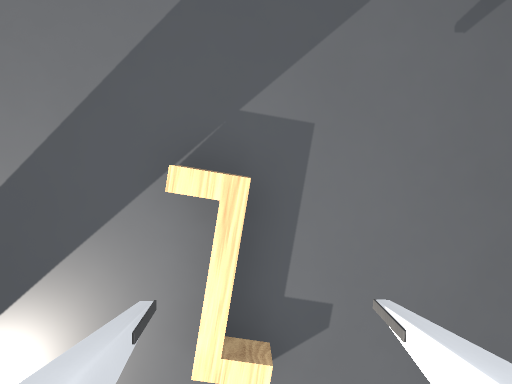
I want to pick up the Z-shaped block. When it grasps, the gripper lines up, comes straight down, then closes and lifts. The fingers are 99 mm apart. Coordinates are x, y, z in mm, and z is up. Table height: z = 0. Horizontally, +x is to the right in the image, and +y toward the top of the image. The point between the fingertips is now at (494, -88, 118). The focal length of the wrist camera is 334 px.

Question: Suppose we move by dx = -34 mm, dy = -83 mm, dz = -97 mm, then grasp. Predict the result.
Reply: It's held firmly, and lifts cleanly.

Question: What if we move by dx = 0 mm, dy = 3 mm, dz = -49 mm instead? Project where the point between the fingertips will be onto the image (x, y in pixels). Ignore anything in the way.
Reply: (260, 267)

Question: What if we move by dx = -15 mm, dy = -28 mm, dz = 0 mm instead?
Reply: (234, 364)

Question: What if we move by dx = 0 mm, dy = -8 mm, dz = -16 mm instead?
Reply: (263, 307)

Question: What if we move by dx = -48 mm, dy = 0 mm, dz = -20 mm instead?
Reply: (170, 289)
